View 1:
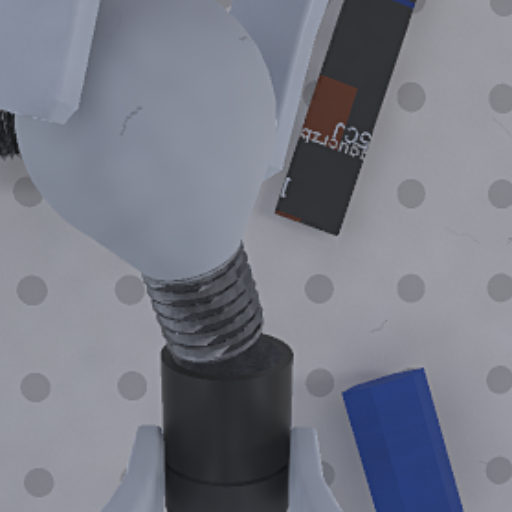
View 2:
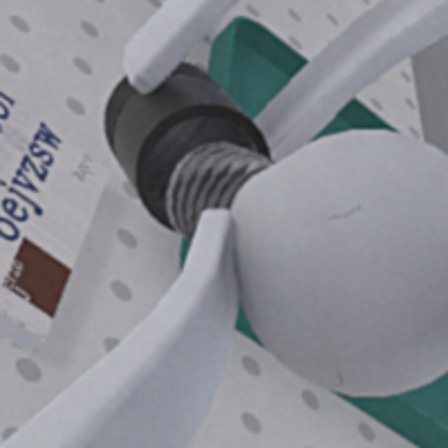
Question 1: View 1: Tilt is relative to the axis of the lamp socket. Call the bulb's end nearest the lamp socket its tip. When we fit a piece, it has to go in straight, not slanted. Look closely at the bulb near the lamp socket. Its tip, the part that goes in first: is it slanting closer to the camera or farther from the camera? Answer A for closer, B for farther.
B

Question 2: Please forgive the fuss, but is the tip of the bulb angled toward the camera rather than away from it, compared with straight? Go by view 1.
No

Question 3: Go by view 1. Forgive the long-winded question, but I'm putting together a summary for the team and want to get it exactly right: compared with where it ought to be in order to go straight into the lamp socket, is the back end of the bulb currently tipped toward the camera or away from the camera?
Toward

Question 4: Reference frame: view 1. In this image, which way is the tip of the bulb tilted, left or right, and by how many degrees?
Right, 14 degrees

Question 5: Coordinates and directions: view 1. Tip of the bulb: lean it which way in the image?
Left

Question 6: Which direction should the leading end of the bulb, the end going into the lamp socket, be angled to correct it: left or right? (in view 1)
left

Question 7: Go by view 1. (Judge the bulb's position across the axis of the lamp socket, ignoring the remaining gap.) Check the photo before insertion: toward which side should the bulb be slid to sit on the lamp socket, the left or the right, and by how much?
The right, 1 mm

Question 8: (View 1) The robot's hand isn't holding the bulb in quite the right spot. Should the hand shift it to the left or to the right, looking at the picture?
It should shift it to the right.

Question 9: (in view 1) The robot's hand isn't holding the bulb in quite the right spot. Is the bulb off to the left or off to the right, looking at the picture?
It's off to the left.

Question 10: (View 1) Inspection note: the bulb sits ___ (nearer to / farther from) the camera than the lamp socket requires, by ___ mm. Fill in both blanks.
Farther from, 2 mm
